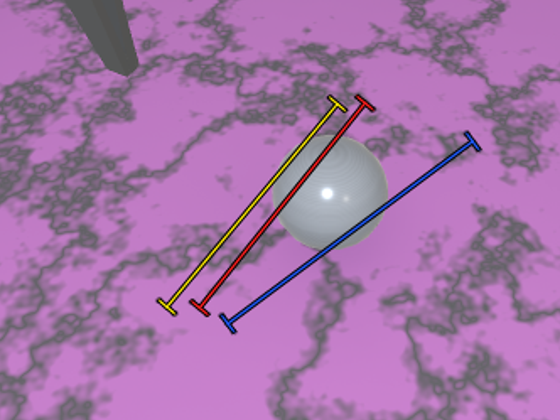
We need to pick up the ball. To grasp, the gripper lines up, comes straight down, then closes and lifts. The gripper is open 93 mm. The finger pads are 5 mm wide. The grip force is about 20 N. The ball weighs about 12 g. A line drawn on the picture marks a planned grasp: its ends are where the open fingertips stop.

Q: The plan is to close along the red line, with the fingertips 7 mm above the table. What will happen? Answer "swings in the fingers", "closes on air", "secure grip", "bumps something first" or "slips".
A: slips
